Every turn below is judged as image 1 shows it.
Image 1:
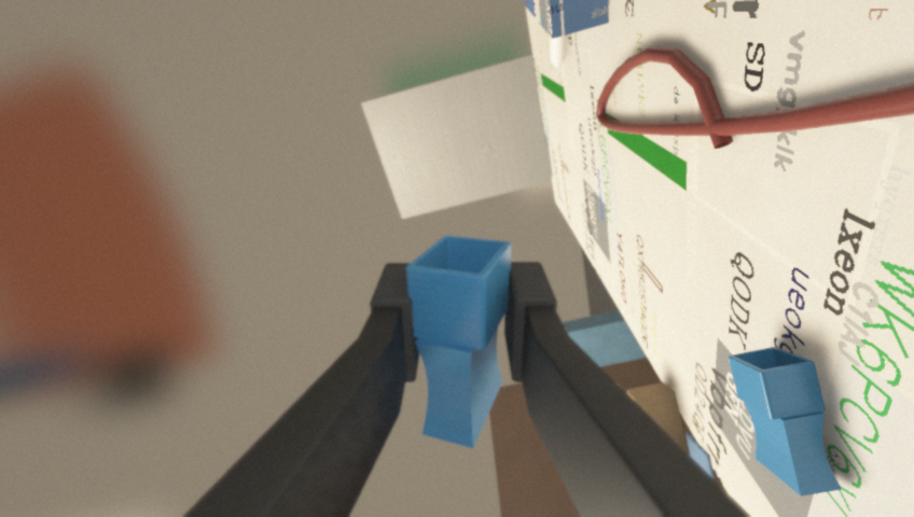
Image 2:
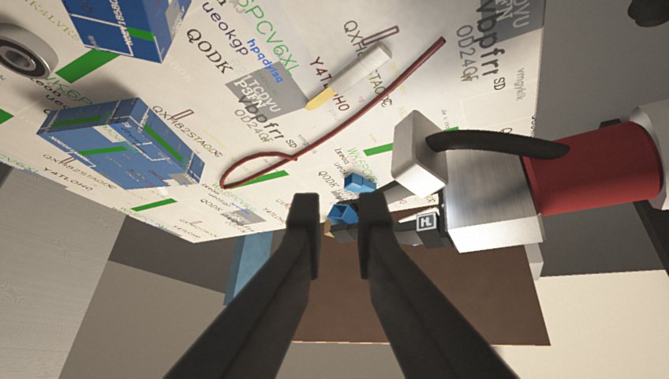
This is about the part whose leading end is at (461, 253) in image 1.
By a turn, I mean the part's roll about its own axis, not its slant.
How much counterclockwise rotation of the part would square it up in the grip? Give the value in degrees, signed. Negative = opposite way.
20
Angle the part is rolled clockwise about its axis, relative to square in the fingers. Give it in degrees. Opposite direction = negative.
20
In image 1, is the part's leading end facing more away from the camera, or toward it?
toward
